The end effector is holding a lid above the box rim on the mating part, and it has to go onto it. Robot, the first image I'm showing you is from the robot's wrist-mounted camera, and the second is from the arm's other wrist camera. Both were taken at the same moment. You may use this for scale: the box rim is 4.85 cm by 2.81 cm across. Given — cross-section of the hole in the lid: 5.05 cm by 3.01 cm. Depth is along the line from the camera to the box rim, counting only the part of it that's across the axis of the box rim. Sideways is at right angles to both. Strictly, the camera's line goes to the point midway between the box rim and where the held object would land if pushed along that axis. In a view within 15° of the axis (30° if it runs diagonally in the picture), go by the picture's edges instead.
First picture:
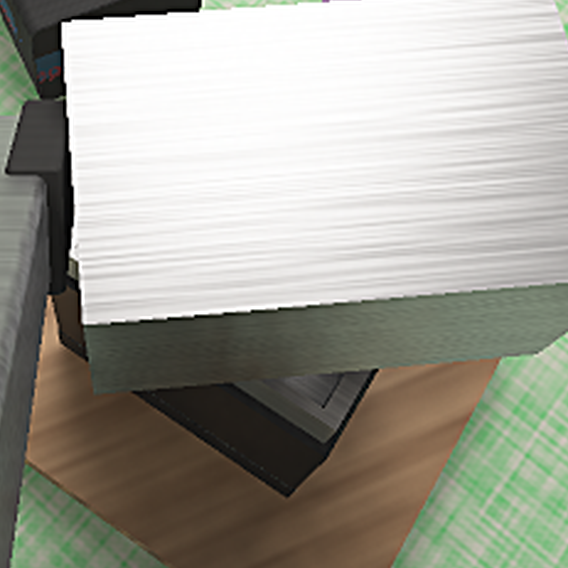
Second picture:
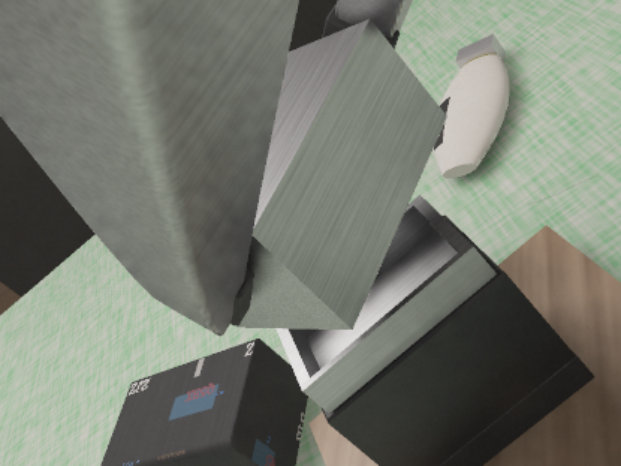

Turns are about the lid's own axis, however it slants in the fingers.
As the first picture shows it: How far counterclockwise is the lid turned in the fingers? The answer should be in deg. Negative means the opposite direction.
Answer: 5

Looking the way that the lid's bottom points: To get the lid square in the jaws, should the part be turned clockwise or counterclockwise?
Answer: clockwise

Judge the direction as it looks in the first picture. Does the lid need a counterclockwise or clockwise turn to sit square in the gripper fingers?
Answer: clockwise

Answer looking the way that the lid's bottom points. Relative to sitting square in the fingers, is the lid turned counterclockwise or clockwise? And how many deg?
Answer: counterclockwise, 5°
